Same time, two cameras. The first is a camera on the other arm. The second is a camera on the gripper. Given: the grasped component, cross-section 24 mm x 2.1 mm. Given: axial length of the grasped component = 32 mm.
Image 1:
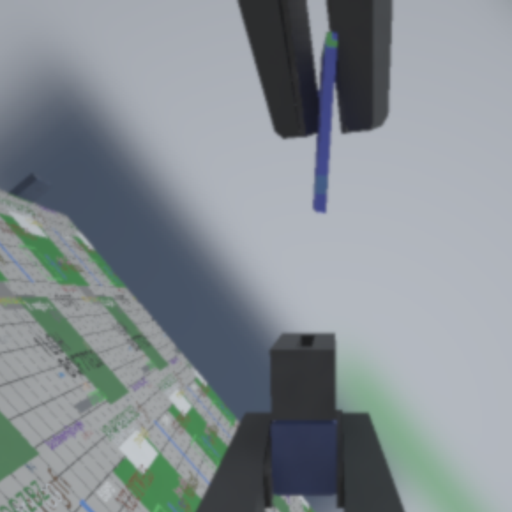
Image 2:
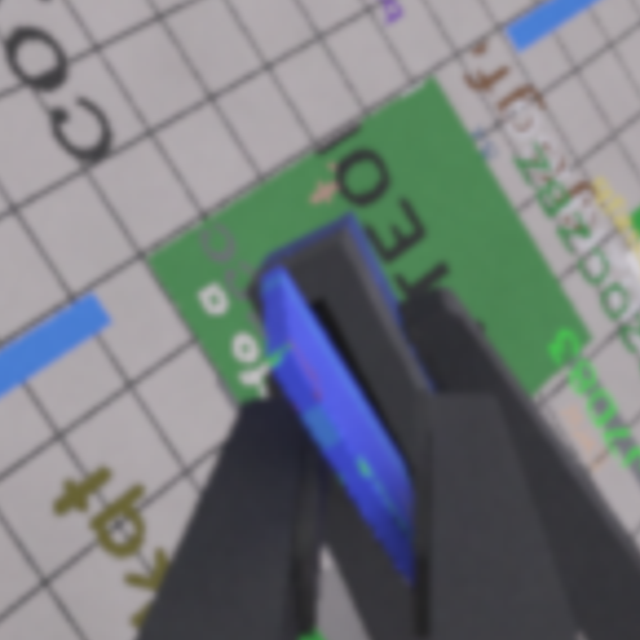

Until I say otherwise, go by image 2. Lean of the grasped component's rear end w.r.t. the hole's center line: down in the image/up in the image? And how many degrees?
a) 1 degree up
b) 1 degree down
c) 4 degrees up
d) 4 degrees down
d

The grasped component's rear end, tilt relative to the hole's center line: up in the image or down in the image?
Down

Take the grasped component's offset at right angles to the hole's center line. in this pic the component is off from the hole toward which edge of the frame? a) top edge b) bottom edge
a

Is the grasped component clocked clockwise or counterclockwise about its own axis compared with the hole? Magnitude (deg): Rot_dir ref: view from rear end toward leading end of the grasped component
Counterclockwise, 3 degrees

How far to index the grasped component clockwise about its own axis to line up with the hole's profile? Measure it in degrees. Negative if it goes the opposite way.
3

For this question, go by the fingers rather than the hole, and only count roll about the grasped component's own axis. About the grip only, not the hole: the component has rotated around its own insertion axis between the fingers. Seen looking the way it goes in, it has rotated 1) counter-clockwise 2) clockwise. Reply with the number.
1

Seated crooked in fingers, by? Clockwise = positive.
-29°

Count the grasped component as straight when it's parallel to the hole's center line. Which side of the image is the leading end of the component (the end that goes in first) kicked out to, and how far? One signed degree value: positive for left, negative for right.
6°
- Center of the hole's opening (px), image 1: x=306, y=340
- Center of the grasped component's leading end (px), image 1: x=318, y=211
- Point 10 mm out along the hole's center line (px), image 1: x=305, y=292
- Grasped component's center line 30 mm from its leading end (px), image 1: x=327, y=55
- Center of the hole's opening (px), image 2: x=360, y=397
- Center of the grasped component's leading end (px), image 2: x=334, y=371
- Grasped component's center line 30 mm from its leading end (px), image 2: x=354, y=472
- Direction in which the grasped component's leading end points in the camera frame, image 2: [-0.05, -0.31, 0.95]
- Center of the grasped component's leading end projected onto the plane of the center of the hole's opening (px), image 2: x=346, y=321
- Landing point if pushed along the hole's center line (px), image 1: x=319, y=336

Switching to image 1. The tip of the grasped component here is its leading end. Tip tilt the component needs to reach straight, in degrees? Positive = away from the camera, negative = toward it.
-6°

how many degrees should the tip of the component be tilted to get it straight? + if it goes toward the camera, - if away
+6°
